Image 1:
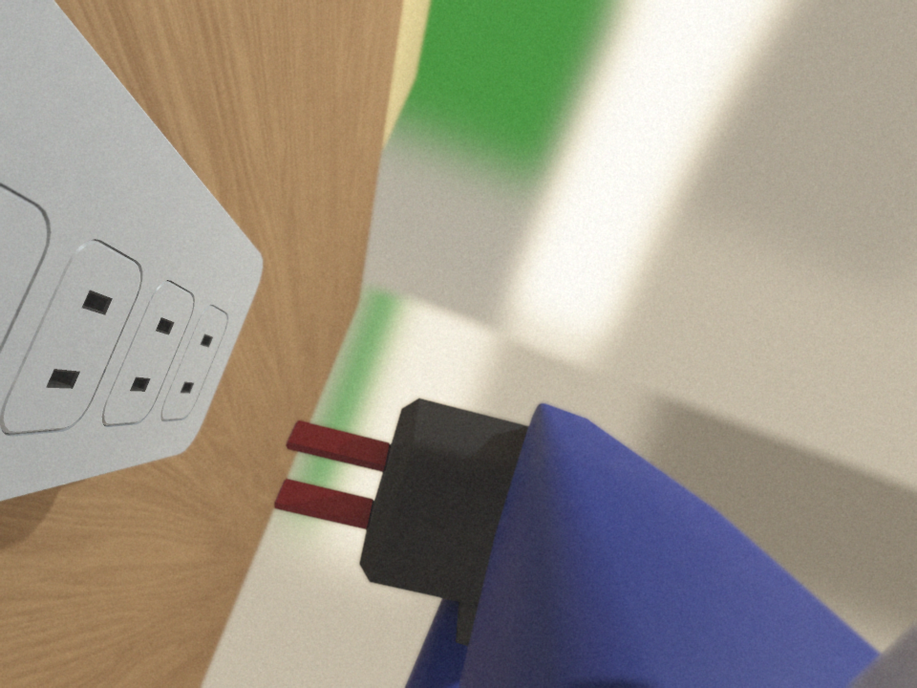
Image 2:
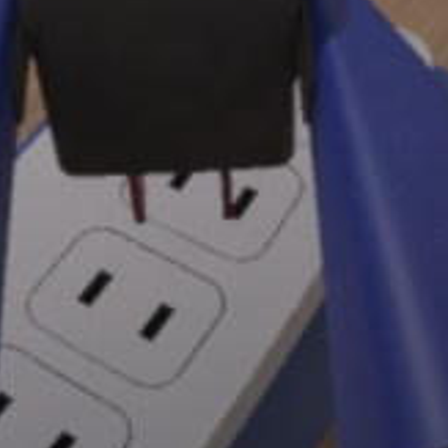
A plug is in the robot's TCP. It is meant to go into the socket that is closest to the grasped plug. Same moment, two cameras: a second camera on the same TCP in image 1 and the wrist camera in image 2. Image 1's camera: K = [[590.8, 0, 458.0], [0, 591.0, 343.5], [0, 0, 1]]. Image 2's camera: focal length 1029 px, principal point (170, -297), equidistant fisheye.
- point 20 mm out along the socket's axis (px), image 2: (121, 251)
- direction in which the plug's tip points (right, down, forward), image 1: [-0.96, -0.26, -0.11]

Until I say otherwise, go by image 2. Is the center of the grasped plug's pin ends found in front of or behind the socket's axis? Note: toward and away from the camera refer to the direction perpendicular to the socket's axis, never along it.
in front

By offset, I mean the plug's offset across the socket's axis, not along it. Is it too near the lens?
Yes
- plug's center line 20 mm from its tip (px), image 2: (174, 122)
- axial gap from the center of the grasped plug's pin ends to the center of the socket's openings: 0.035 m

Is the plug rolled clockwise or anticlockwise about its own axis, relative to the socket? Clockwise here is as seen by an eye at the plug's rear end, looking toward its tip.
anticlockwise
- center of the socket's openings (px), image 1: (80, 340)
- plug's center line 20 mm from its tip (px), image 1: (400, 491)

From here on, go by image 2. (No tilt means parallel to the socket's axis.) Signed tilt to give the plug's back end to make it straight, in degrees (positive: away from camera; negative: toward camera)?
-3°
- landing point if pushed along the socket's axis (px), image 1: (73, 392)
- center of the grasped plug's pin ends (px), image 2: (184, 206)
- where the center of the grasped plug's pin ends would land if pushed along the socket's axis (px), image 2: (181, 308)
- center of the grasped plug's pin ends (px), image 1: (284, 464)
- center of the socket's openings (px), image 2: (125, 305)

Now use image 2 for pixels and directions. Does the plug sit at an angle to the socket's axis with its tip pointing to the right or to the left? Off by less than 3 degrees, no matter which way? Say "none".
right

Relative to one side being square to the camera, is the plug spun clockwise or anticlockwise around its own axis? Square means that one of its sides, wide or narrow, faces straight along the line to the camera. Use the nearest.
clockwise
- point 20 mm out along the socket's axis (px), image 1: (205, 384)
